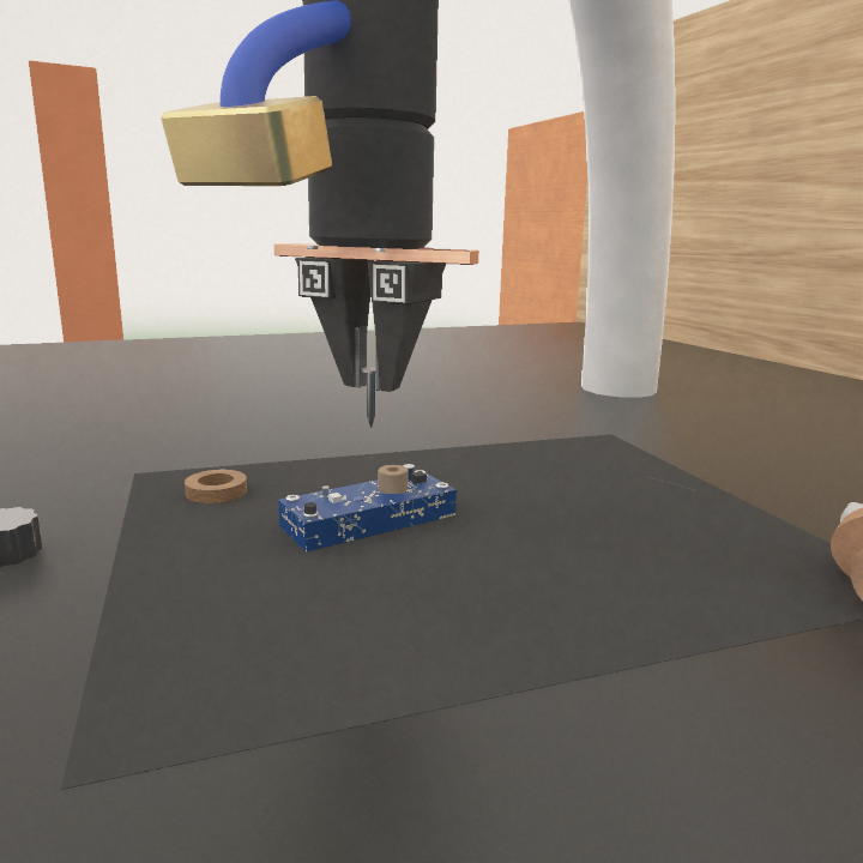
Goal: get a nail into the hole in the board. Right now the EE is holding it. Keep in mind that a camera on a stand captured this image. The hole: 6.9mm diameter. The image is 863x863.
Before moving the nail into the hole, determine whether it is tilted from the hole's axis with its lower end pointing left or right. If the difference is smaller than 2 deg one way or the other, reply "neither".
neither
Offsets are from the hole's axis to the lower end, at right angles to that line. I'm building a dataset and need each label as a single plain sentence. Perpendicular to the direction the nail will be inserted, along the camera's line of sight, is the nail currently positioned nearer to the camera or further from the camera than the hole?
It is positioned nearer to the camera.
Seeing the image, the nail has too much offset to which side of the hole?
The left
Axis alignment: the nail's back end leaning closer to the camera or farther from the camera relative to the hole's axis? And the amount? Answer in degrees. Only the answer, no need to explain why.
0.0 deg
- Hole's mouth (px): (393, 469)
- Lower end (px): (371, 427)
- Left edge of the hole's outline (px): (386, 469)
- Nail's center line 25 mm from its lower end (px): (371, 377)
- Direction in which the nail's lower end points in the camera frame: [-0.02, 0.96, 0.27]
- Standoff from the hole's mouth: 2.80 cm
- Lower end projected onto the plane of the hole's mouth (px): (371, 481)
